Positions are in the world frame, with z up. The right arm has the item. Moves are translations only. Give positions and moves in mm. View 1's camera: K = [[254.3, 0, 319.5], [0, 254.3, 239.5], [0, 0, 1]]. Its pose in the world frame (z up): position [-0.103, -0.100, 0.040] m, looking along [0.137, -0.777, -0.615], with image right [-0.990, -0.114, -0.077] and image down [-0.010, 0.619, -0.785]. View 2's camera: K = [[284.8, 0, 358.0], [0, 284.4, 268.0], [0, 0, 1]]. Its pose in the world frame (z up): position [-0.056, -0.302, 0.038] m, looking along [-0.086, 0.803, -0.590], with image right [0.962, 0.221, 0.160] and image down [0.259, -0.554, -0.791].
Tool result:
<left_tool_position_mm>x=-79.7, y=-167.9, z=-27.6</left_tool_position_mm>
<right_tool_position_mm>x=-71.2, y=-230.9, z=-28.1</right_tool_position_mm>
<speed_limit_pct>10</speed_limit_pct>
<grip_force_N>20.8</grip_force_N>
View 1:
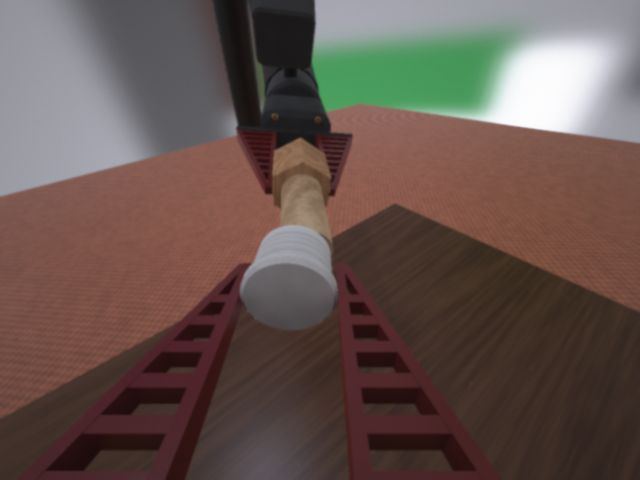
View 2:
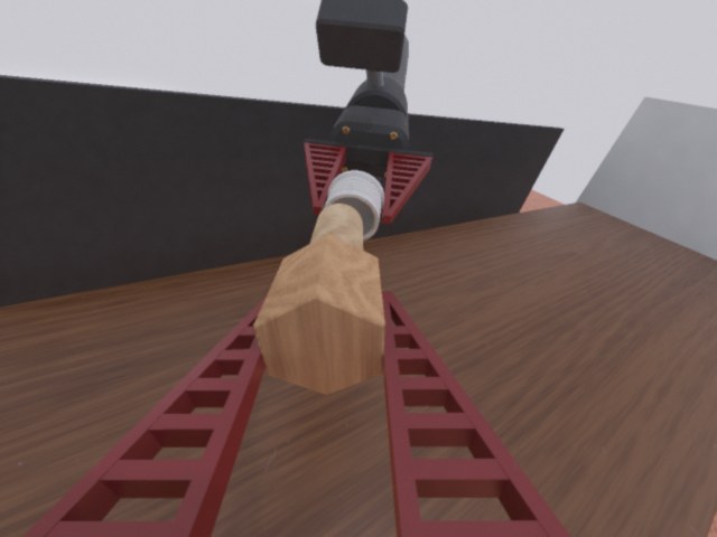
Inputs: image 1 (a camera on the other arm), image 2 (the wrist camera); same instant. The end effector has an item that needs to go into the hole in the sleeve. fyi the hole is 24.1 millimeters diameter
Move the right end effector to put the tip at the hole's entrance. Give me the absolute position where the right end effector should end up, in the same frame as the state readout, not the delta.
x=-67.3, y=-225.9, z=-26.3
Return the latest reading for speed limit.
10%
